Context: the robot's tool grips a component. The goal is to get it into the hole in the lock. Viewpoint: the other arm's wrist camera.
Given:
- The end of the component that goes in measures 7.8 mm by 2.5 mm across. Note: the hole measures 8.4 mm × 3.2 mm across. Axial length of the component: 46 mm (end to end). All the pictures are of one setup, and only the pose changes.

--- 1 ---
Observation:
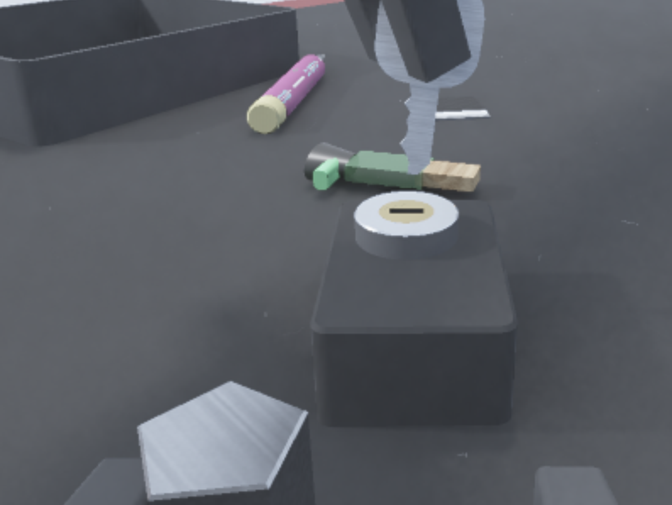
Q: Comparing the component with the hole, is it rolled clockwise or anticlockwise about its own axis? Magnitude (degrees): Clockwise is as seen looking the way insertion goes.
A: 1° clockwise
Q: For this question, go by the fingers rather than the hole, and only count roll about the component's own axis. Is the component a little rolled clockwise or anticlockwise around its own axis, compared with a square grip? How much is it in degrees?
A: 32° clockwise
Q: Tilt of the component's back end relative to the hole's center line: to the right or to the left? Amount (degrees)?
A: 7° right
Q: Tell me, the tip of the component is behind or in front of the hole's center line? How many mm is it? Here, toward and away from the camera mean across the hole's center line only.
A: 2 mm behind
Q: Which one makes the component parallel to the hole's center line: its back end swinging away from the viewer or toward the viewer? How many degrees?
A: 12° toward
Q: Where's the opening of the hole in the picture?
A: (406, 211)
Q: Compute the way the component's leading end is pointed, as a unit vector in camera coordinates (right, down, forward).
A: [-0.13, 0.97, 0.20]

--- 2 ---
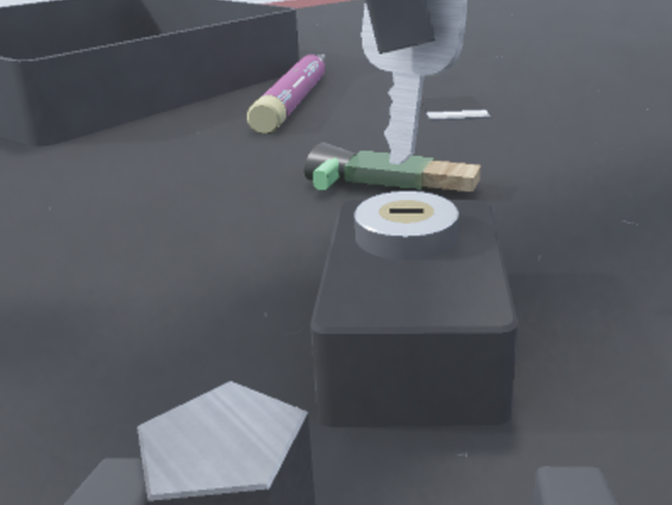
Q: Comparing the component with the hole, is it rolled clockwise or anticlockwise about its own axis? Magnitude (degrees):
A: 23° clockwise
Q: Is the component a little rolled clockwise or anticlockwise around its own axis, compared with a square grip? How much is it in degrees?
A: 23° clockwise
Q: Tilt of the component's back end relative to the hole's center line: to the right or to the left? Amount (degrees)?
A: 8° right
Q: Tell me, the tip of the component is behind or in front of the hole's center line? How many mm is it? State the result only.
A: 2 mm behind
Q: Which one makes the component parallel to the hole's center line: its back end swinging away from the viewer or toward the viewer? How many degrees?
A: 15° toward
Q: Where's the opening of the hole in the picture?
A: (406, 211)
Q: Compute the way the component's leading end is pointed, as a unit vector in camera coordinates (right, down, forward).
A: [-0.13, 0.98, 0.14]

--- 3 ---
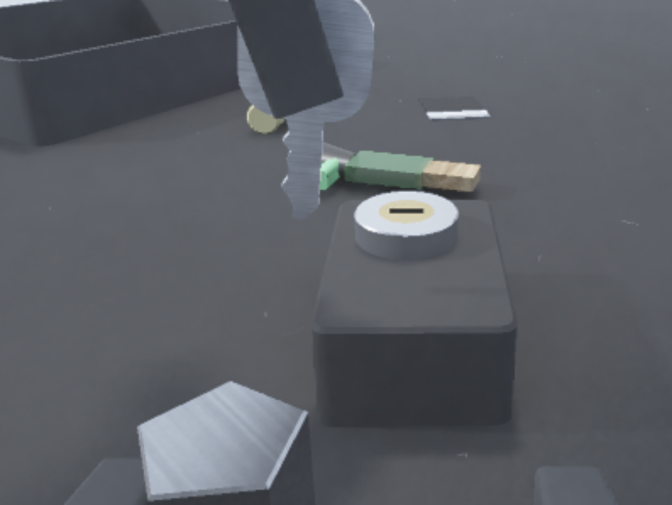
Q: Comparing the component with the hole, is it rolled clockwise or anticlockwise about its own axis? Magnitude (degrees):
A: 3° anticlockwise
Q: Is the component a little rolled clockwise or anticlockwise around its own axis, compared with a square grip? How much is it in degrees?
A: 13° clockwise
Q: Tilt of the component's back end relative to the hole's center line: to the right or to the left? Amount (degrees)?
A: 7° right
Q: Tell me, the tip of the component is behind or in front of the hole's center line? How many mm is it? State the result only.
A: 23 mm in front
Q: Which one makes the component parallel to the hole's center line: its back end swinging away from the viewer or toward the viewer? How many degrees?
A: 2° away
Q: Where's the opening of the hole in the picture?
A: (406, 211)
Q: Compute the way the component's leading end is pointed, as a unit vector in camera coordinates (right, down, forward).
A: [-0.13, 0.90, 0.41]

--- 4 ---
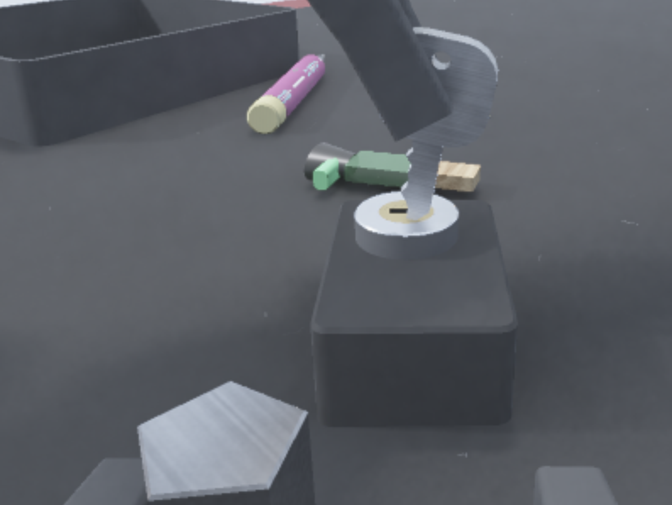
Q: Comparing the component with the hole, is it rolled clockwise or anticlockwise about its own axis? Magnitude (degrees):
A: 9° clockwise
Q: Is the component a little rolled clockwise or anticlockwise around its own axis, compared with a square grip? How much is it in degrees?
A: 2° clockwise
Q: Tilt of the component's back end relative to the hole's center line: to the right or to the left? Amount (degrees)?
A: 9° right
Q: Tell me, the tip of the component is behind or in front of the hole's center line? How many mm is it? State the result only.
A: 4 mm in front
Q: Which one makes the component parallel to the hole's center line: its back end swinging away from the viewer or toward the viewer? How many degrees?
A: 11° away
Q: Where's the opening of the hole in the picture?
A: (406, 211)
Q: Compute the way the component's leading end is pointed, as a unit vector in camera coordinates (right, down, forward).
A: [-0.18, 0.82, 0.54]

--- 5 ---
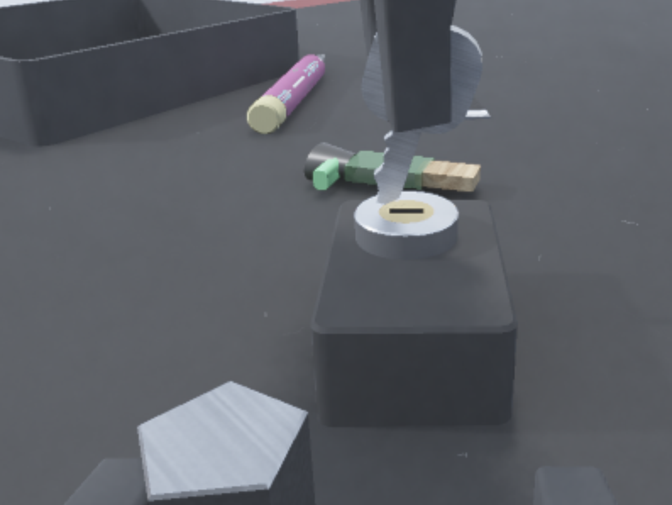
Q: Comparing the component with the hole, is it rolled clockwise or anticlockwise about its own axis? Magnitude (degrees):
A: 3° clockwise
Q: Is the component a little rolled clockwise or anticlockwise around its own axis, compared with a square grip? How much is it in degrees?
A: 20° clockwise
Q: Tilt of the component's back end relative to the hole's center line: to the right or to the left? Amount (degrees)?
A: 17° right
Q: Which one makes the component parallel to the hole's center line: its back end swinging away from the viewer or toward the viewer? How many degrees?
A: 8° away
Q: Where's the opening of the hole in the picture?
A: (406, 211)
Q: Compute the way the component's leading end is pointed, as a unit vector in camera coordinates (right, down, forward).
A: [-0.30, 0.82, 0.48]

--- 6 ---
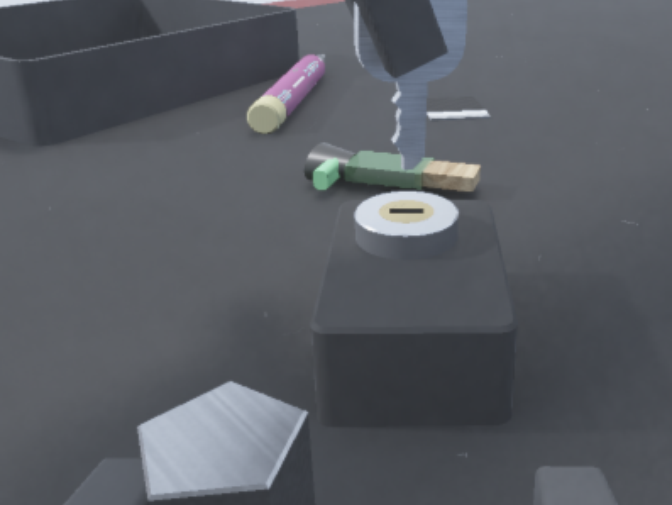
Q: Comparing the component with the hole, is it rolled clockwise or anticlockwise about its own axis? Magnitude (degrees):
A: 17° anticlockwise
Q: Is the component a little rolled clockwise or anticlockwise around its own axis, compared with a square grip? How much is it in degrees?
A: 0°
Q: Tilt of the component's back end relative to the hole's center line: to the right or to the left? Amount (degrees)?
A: 2° right
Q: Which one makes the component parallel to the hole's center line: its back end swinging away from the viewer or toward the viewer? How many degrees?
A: 1° away
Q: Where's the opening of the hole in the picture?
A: (406, 211)
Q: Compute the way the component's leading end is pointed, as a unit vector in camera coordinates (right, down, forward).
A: [-0.05, 0.91, 0.41]

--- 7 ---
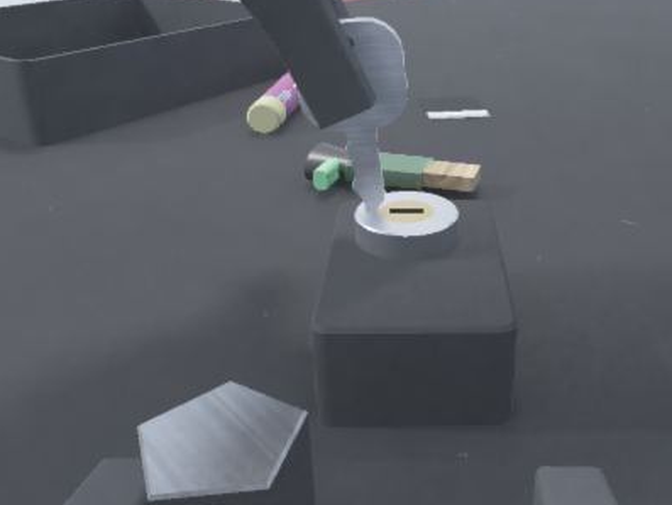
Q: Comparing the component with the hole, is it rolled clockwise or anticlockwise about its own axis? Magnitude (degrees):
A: 1° clockwise
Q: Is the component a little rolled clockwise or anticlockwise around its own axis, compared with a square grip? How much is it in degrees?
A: 0°
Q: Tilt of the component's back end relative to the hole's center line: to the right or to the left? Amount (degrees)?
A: 6° left
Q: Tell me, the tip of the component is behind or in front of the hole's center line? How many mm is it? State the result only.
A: 1 mm behind
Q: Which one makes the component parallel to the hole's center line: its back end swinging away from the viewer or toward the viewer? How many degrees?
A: 2° away
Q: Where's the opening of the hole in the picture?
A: (406, 211)
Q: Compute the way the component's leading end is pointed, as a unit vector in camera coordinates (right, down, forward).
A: [0.09, 0.90, 0.43]
